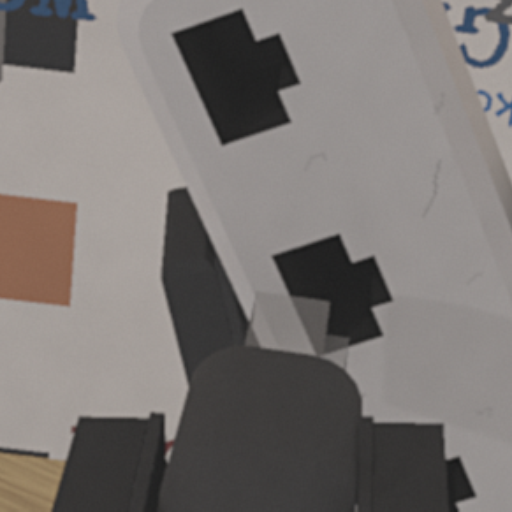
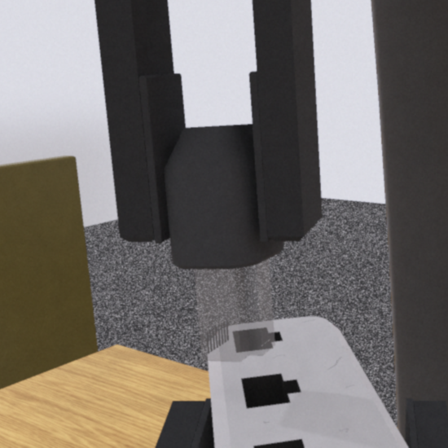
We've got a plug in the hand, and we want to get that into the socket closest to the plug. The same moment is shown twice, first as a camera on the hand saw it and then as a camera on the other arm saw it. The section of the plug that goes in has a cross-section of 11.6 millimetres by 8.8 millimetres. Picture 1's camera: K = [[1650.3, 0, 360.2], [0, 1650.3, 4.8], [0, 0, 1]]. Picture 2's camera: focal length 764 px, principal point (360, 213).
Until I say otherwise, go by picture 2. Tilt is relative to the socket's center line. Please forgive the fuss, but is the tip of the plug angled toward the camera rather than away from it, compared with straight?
Yes
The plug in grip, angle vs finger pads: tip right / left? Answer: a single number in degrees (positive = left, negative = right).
-2
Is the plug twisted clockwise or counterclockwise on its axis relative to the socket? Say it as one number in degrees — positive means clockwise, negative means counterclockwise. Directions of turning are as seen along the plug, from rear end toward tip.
29
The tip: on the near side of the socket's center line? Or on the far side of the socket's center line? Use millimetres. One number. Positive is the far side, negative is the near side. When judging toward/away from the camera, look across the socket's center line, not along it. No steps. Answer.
0
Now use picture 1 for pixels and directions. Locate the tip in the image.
(285, 352)
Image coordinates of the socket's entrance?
(328, 296)
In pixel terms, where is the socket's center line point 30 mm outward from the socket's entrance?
(314, 501)
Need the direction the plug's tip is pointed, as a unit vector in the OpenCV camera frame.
[0.04, -0.29, 0.95]
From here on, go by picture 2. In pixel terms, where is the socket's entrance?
(264, 390)
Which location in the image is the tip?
(237, 350)
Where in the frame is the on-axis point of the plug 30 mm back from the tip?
(222, 163)
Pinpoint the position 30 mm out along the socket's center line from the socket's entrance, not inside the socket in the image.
(252, 210)
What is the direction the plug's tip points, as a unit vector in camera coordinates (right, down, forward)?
[0.06, 0.99, 0.12]
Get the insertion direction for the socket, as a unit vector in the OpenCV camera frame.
[0.04, 0.98, 0.20]
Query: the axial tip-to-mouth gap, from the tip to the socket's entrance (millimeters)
7 mm
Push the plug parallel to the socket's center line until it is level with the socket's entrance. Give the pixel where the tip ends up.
(240, 393)
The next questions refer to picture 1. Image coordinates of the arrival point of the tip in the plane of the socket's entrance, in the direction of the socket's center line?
(289, 308)
